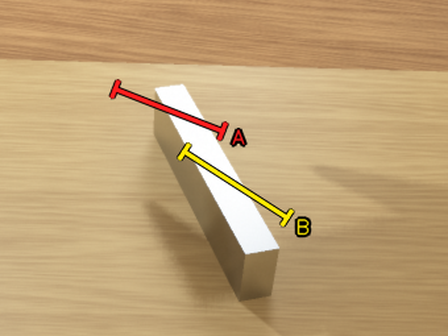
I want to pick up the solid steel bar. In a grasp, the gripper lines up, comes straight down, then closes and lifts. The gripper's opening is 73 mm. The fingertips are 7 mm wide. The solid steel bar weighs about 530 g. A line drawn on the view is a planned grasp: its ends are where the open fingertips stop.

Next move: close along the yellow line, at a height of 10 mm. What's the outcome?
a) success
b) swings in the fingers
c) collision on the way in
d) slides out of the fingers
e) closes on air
c
